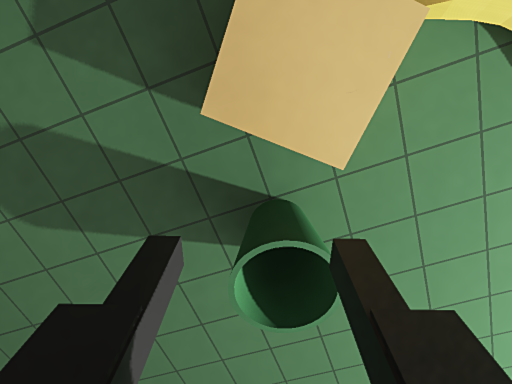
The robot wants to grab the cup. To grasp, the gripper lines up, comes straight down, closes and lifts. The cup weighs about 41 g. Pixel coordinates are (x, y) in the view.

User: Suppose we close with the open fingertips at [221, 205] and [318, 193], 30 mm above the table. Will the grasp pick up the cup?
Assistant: No
